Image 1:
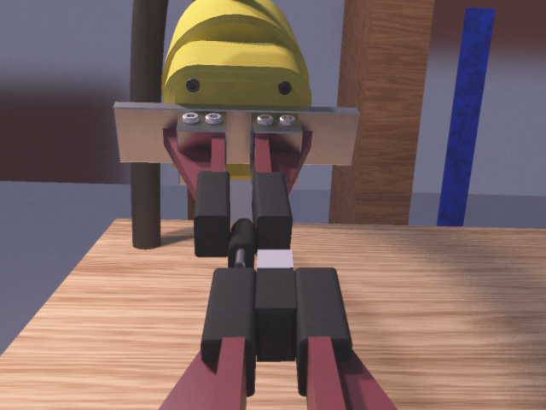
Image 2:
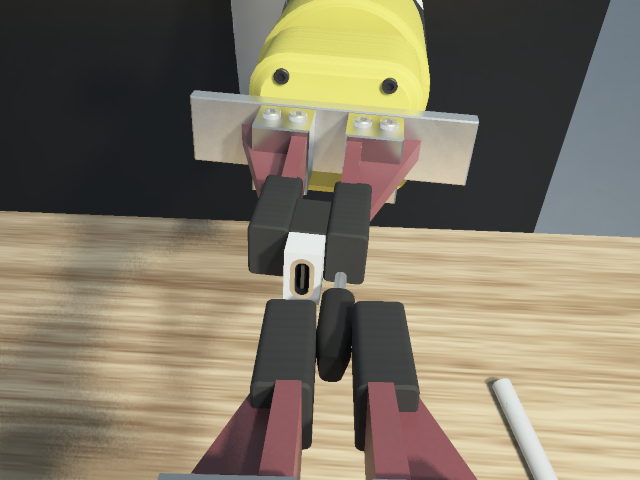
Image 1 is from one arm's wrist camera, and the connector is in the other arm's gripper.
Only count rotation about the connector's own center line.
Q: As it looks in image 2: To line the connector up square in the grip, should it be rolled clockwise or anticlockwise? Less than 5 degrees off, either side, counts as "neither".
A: neither
